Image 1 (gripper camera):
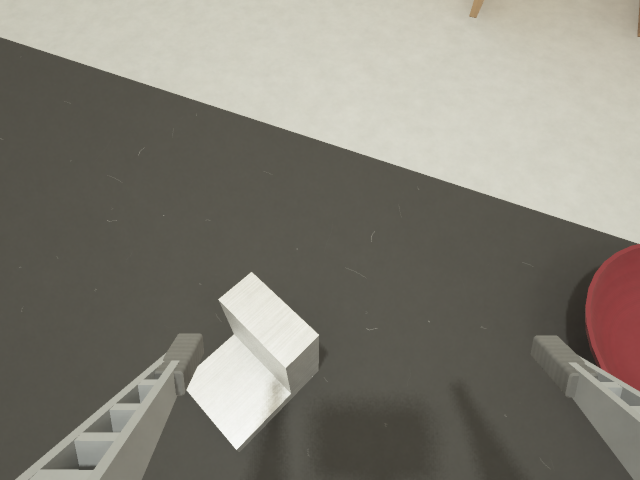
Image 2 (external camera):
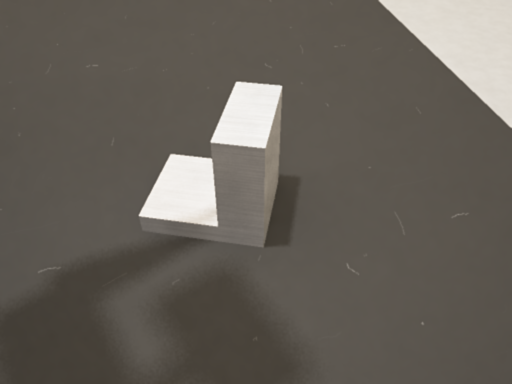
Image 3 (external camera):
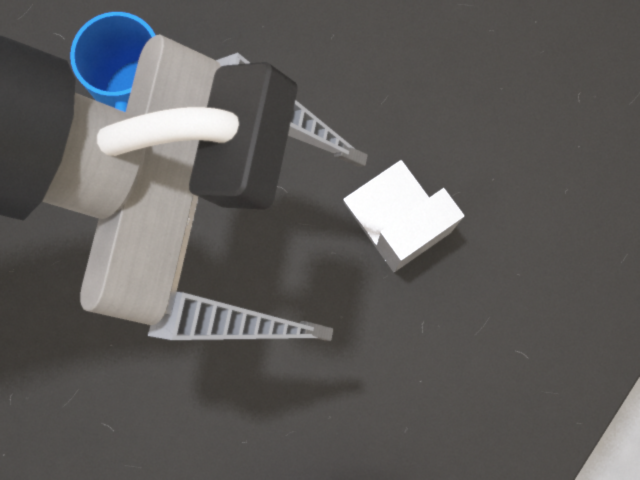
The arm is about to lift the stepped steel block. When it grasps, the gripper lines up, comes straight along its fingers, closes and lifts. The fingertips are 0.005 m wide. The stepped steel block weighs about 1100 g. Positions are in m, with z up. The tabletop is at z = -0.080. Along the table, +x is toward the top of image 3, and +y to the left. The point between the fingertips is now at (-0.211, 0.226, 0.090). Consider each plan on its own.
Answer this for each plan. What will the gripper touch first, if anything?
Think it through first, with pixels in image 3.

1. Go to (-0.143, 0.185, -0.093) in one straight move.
Path of the gripper's tip: (346, 245) to (389, 202)
Height above the table: 0.170 m to -0.013 m
After 0.184 m, a finger hits the table at (394, 146).
Answer: The table

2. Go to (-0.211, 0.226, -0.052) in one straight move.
Path of the gripper's tip: (346, 245) to (342, 276)
Height above the table: 0.170 m to 0.028 m
Nothing is in the way.
Answer: Nothing
